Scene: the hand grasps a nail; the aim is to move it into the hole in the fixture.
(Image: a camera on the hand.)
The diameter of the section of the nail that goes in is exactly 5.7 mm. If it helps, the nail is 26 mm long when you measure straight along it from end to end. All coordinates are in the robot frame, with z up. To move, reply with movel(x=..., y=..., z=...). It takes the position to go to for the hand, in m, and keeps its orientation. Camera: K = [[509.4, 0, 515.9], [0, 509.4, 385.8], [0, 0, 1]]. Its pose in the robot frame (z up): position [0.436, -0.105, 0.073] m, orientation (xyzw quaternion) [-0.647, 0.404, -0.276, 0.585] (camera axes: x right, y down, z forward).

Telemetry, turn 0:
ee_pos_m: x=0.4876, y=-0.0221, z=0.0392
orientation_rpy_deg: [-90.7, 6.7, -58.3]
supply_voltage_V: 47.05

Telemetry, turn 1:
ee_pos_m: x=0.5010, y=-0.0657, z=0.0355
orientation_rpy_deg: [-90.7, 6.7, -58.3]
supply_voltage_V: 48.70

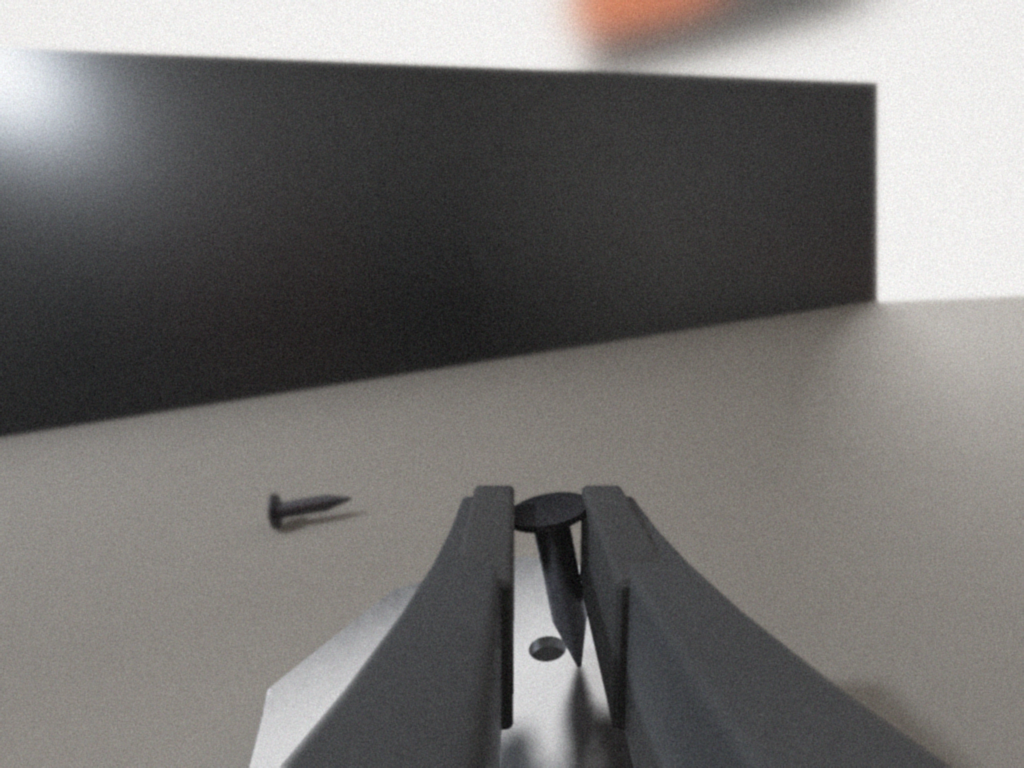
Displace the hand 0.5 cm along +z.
movel(x=0.5010, y=-0.0657, z=0.0405)

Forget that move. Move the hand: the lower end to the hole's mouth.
movel(x=0.5027, y=-0.0590, z=0.0353)

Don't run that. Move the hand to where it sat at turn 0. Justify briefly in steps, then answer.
Now at x=0.5010, y=-0.0657, z=0.0355
Move by x=-0.0134, y=0.0436, z=0.0037
x: 0.5010 - 0.0134 = 0.4876
y: -0.0657 + 0.0436 = -0.0221
z: 0.0355 + 0.0037 = 0.0392
So: movel(x=0.4876, y=-0.0221, z=0.0392)
